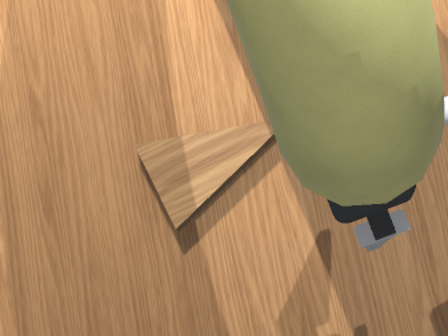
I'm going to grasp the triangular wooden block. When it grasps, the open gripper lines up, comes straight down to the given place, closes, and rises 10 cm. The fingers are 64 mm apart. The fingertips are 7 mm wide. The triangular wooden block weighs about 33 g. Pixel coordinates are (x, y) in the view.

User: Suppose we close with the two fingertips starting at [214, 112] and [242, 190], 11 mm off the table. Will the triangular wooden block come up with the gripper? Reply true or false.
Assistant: true
